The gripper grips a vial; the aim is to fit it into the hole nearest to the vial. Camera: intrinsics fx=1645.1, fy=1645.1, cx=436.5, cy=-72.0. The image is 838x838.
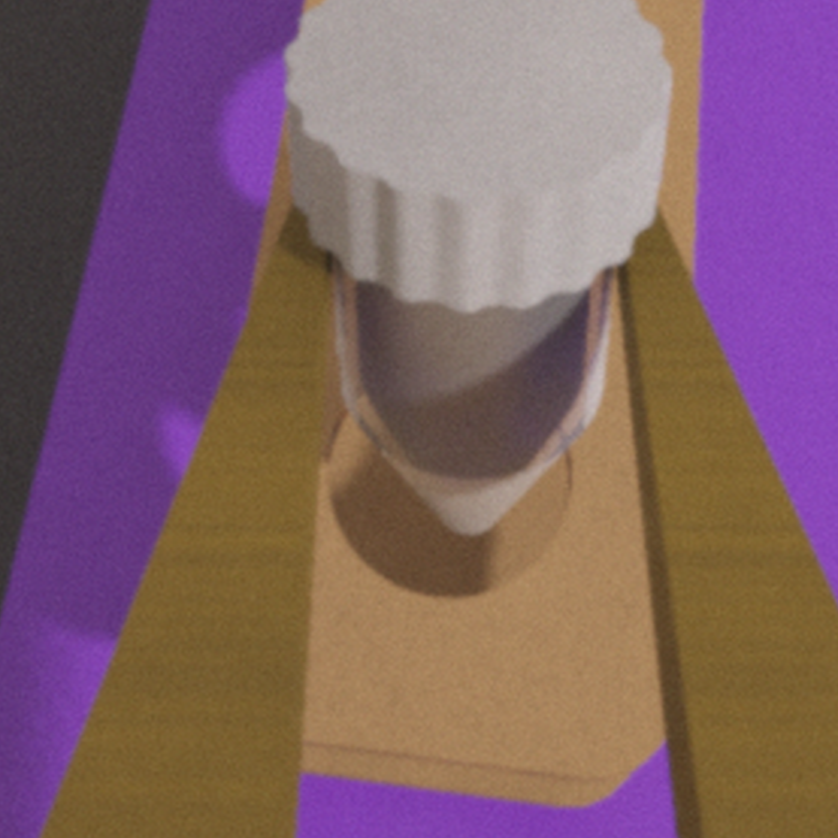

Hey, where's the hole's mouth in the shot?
(449, 468)
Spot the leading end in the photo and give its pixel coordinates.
(468, 507)
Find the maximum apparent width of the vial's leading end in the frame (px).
61
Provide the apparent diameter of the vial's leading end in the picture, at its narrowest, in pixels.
53
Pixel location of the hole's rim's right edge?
(571, 468)
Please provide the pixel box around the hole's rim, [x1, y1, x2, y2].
[326, 348, 571, 598]
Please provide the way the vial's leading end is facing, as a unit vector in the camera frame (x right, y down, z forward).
[0.00, 0.81, 0.59]
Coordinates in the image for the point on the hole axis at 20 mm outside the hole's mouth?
(453, 412)
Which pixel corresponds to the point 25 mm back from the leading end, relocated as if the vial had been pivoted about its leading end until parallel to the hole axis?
(477, 439)
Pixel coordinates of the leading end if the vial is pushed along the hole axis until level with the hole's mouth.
(468, 512)
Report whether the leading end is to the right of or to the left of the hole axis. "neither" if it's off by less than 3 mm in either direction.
neither
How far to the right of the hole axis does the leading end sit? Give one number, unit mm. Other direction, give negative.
2.0
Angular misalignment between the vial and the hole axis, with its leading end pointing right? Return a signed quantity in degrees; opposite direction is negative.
1
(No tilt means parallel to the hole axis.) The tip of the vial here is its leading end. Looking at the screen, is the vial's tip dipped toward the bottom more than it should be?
Yes
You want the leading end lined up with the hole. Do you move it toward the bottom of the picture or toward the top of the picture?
up
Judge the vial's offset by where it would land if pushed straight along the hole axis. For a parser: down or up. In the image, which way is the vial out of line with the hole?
down
